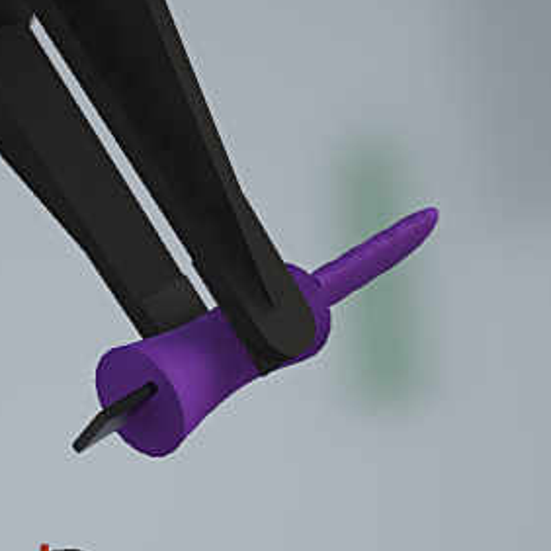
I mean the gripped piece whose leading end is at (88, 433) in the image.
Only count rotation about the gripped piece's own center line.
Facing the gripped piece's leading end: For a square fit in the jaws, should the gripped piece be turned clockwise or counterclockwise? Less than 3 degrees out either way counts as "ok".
clockwise
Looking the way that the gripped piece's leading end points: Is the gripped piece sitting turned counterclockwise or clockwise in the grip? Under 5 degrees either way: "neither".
clockwise
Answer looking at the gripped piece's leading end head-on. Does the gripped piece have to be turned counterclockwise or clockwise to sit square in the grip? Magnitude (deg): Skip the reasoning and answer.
clockwise, 11 degrees
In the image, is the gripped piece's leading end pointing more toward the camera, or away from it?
toward
